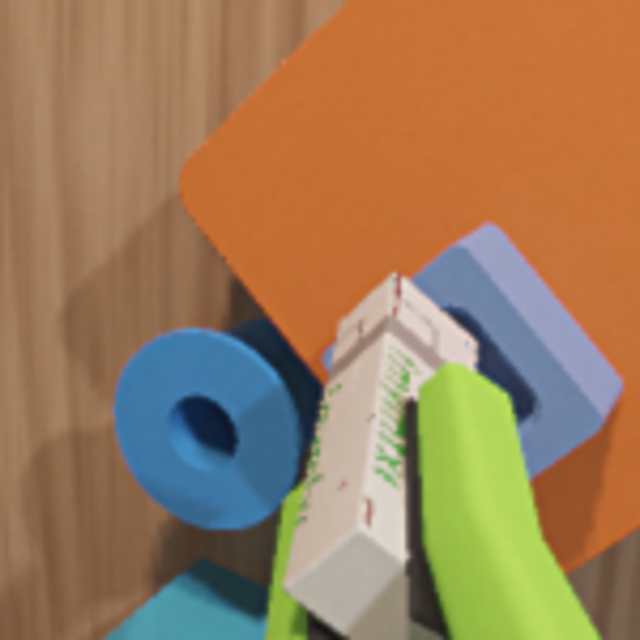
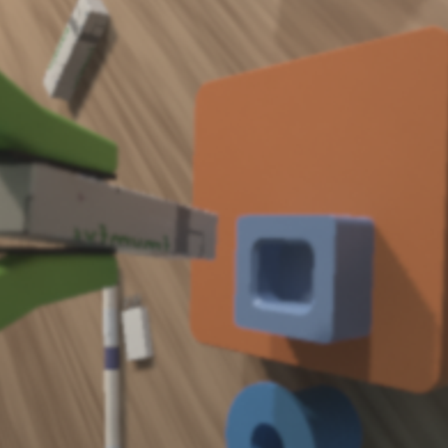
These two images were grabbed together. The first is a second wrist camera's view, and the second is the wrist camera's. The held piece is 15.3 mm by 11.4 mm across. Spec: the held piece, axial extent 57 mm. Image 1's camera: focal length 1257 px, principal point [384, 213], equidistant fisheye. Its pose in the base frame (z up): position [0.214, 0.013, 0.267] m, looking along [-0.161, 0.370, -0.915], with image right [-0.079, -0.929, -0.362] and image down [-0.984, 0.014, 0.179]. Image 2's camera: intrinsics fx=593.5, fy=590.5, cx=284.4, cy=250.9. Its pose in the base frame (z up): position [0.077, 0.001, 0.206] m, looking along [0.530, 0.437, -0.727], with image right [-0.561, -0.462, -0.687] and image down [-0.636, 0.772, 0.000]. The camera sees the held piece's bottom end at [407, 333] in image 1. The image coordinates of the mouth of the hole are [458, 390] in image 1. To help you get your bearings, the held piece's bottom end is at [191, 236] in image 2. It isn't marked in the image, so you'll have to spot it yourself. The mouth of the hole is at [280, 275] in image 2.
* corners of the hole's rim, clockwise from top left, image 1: [379, 368], [455, 307], [539, 412], [461, 469]
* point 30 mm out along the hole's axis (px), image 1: [387, 459]
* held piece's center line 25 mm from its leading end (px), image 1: [397, 429]
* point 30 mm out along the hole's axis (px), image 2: [188, 278]
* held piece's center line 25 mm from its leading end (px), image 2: [126, 224]
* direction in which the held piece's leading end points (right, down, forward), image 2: [0.40, 0.09, 0.91]
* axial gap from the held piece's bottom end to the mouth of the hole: 2.1 cm
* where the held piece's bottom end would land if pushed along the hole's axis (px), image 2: [251, 238]
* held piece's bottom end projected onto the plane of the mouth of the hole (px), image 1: [455, 296]

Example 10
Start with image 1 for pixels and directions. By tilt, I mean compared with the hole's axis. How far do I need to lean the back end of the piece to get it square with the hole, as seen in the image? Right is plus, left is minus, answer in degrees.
-17°

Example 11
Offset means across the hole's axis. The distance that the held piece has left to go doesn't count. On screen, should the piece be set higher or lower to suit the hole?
lower

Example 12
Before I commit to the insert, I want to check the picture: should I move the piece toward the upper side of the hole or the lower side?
Move it toward the lower side in the picture.

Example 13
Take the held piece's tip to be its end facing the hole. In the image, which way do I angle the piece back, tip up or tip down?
Tip down

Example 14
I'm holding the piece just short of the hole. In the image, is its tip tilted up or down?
Up

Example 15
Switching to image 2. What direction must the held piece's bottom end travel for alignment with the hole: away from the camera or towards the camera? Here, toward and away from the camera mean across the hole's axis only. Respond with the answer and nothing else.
towards

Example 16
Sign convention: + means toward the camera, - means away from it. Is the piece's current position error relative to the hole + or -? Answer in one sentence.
The error is -.
